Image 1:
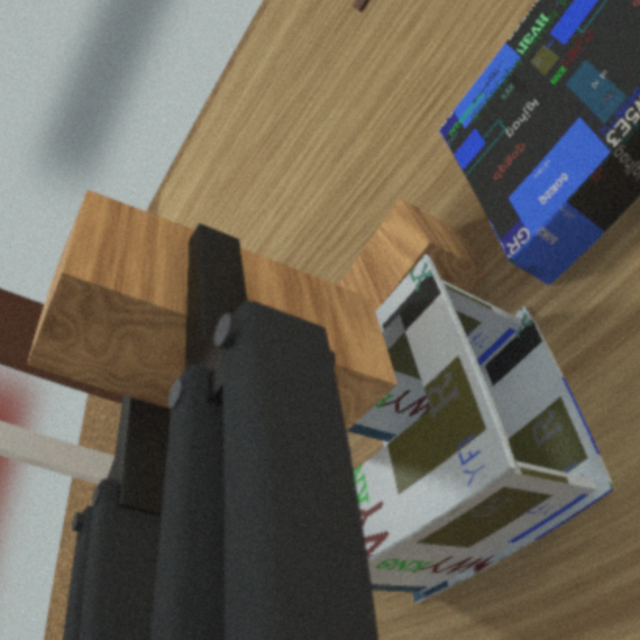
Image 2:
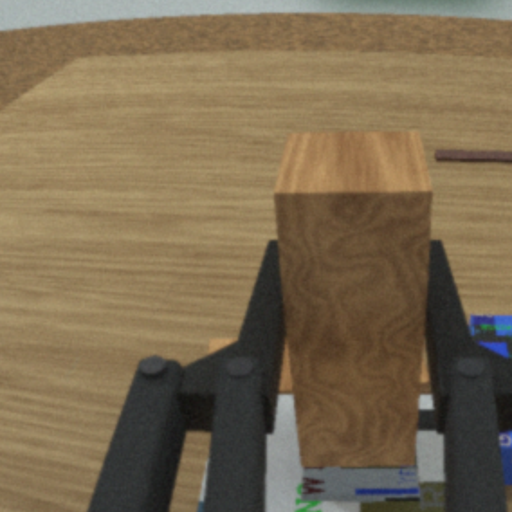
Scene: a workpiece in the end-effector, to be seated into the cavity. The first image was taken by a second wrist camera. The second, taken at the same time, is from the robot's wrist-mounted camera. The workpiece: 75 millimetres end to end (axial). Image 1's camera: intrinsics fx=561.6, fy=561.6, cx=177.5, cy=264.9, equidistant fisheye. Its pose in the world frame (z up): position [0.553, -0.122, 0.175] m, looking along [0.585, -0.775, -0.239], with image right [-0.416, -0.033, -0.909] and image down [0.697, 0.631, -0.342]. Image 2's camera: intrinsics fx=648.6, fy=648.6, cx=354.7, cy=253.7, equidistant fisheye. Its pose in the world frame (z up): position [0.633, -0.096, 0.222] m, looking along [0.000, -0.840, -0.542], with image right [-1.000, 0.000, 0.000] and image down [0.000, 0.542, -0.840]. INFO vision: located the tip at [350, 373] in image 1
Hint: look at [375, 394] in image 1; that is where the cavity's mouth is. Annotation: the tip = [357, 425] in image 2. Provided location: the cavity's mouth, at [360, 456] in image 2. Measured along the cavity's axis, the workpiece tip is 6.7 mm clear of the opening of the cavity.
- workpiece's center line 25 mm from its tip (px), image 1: [264, 346]
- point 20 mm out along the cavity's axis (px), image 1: [311, 373]
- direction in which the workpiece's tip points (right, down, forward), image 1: [0.91, 0.33, 0.23]
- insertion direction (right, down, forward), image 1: [0.91, 0.34, 0.24]
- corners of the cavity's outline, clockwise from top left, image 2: [306, 415], [413, 414], [420, 500], [300, 501]
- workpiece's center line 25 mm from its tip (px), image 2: [356, 354]
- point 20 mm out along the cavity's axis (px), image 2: [360, 404]
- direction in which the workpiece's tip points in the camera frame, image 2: [0.01, 0.84, 0.54]
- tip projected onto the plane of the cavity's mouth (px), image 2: [357, 441]
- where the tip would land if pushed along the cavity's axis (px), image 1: [370, 380]

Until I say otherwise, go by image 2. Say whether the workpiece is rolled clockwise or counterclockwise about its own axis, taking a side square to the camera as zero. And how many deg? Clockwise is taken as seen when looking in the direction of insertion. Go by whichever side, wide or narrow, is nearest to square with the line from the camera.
1° clockwise

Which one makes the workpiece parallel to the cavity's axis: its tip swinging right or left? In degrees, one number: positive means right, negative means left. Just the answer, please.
-1

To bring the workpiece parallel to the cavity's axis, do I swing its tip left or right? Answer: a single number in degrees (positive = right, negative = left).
-1

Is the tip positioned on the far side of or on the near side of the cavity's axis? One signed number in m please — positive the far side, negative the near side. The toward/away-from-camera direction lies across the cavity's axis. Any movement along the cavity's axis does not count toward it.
+0.0051

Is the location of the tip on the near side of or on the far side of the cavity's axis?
far side
